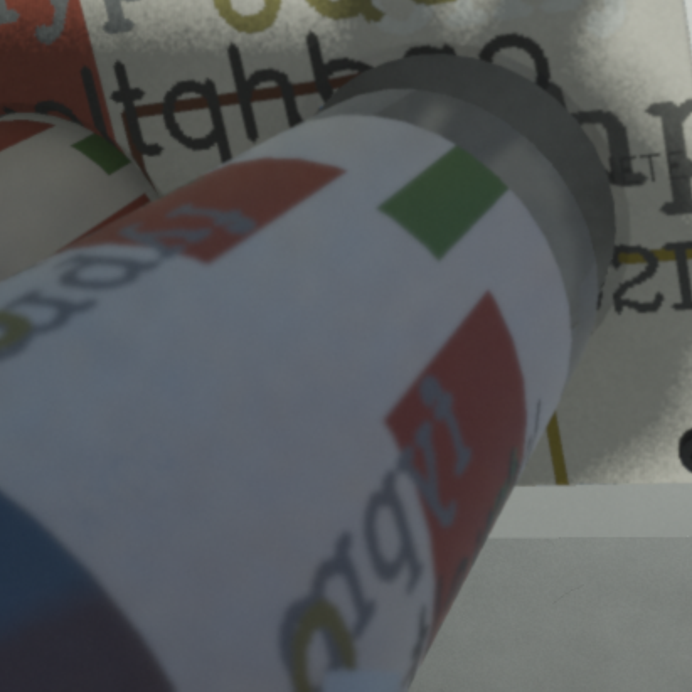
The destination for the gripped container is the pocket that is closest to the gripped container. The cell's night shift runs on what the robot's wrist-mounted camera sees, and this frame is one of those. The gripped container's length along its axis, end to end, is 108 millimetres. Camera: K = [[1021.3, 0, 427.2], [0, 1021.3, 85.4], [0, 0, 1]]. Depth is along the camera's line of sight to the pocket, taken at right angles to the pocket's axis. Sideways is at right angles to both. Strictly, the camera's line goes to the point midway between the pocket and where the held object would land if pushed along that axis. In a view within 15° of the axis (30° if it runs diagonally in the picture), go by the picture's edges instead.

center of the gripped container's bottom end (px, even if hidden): [426, 258]
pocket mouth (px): [442, 222]
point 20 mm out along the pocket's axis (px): [404, 284]
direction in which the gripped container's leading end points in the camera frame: [0.38, -0.23, 0.90]
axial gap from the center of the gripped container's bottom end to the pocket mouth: 11.5 mm
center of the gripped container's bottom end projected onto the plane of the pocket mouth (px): [446, 225]
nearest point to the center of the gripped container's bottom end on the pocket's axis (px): [422, 255]
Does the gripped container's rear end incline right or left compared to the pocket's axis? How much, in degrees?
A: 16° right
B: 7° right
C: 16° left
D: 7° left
D
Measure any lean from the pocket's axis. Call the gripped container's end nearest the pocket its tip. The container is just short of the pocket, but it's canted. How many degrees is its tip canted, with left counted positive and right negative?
-7°
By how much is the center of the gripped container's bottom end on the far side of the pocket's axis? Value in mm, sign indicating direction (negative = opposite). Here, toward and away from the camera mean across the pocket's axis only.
0.0
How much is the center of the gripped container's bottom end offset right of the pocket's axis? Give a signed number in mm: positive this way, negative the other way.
0.6
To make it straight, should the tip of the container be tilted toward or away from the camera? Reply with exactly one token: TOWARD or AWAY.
AWAY
